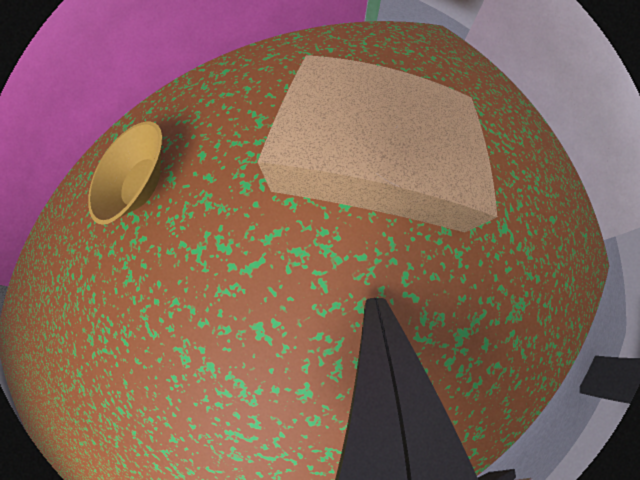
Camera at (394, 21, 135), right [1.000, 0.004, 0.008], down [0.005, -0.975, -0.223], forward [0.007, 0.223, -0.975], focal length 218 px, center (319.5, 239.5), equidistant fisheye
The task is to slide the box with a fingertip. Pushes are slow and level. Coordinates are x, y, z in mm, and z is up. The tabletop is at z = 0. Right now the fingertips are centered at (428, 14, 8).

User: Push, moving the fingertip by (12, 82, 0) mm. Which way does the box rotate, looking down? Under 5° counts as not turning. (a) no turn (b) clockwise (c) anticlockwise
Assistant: a

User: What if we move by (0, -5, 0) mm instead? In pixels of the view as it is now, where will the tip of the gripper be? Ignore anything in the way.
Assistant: (374, 308)

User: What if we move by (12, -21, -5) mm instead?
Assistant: (391, 332)
